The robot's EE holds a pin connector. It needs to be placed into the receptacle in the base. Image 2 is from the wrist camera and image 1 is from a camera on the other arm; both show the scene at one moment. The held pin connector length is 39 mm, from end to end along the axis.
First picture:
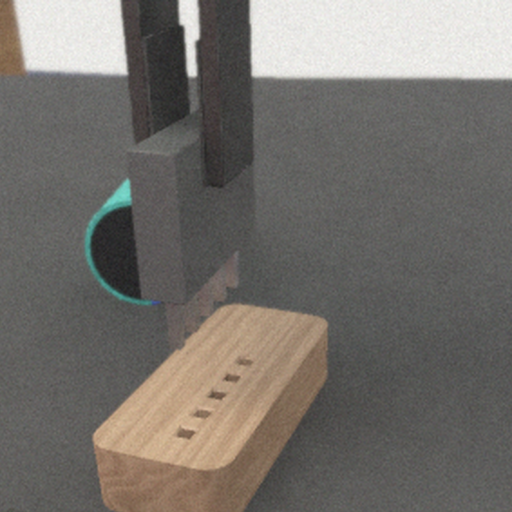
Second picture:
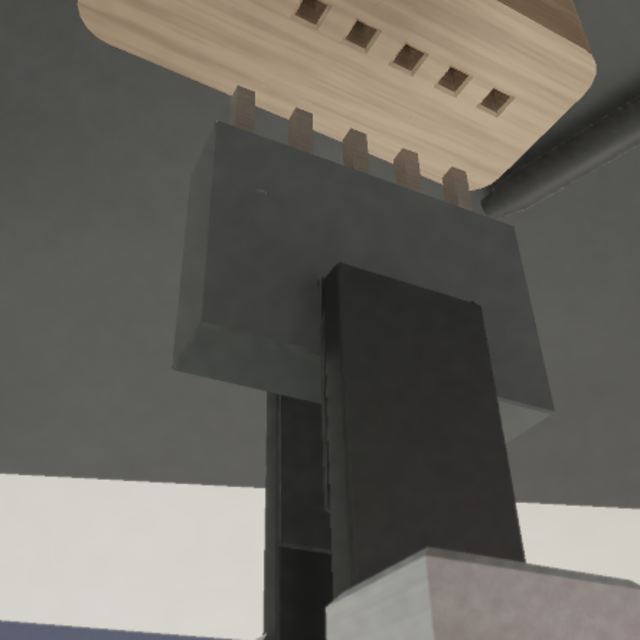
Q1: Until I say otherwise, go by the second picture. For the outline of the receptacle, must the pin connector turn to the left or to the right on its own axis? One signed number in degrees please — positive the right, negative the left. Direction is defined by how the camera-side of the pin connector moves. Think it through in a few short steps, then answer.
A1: Across its leading end, its midline runs from (234, 92) to (460, 177)
Matched to the receptacle, that would run from (236, 87) to (457, 181)
So it's rolled about 3° to the left
Answer: 3
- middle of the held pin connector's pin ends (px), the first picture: (206, 313)
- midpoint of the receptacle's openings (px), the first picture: (217, 393)
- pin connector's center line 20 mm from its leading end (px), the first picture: (201, 223)
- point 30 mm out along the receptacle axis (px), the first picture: (210, 263)
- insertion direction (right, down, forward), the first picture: [-0.01, 0.84, 0.55]
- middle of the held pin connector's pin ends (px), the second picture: (354, 137)
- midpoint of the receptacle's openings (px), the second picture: (408, 59)
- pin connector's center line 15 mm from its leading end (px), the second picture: (360, 220)
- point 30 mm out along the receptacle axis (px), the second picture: (430, 214)
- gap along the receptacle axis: 15.2 mm
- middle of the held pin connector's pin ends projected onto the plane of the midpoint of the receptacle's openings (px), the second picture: (349, 65)
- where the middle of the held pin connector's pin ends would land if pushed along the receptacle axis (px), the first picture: (210, 375)
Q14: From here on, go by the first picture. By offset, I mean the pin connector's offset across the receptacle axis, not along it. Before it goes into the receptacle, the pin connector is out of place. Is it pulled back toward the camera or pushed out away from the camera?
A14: Pushed out
